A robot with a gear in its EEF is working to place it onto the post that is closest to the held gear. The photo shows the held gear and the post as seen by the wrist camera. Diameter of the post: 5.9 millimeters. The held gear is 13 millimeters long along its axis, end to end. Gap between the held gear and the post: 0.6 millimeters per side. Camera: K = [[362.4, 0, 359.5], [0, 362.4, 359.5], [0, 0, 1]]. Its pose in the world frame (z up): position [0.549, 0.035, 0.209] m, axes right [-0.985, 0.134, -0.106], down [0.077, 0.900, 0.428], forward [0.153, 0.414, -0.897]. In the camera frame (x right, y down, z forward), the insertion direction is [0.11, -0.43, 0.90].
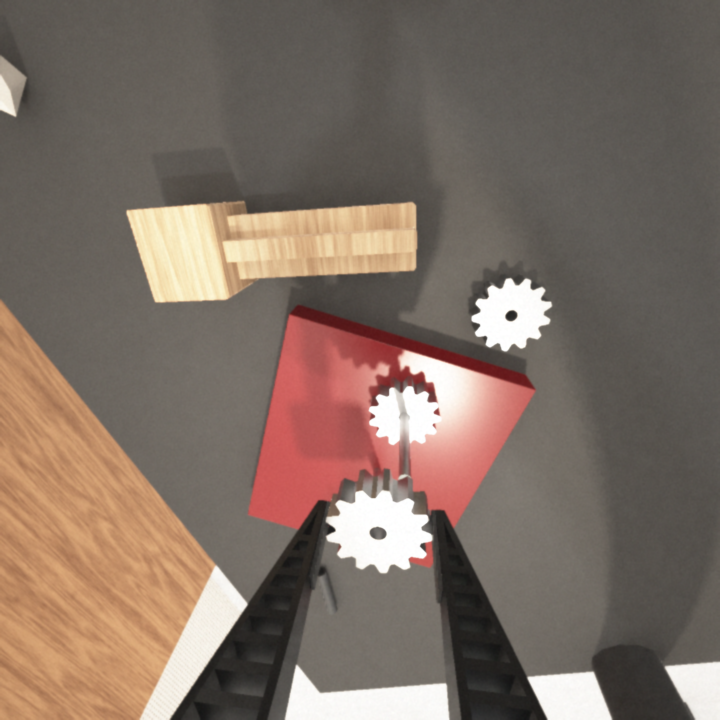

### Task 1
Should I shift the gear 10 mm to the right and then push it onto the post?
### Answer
No. Swing the gear's back end 4.3° further from the camera, pivoting on its leading end. Then make that move, and guide it straight on.
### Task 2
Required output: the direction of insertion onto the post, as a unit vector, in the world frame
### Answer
[0.00, 0.00, -1.00]
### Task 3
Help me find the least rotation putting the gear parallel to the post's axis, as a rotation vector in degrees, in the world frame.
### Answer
[-4, 1, 0]
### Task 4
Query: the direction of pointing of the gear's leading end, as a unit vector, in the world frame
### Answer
[0.01, 0.07, -1.00]
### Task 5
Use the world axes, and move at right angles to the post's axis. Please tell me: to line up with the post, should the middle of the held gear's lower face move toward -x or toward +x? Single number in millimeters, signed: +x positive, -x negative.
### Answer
-10
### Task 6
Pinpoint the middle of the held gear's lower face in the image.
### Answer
(379, 508)
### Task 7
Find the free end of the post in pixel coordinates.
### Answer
(404, 479)
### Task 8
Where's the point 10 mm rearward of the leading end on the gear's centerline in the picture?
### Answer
(378, 527)
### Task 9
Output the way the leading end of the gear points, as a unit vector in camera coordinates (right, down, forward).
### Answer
[0.11, -0.36, 0.93]
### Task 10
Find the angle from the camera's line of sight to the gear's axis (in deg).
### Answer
43.5
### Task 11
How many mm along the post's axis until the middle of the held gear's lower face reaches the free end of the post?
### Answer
18 mm
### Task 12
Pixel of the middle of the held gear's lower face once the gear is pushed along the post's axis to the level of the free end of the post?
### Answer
(382, 478)
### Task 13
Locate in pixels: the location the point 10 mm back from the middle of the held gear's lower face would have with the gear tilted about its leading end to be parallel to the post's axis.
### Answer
(378, 529)
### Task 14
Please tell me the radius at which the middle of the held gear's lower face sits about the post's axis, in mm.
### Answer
10
